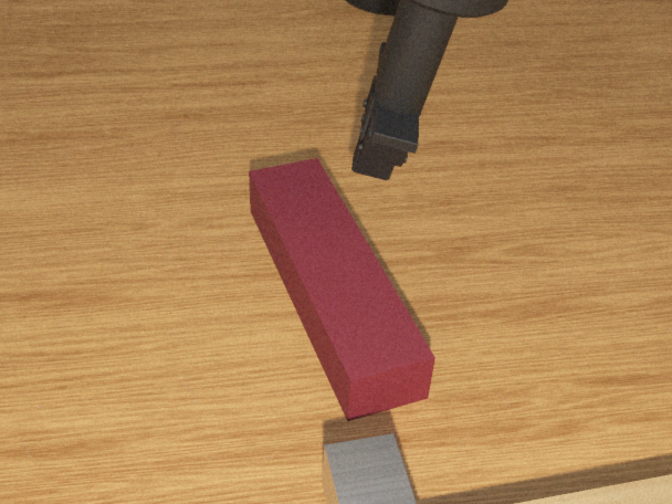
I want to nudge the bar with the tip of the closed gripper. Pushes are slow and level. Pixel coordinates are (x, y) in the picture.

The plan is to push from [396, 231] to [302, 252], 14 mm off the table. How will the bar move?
It slides, and turns counterclockwise by about 25° (seen from above).
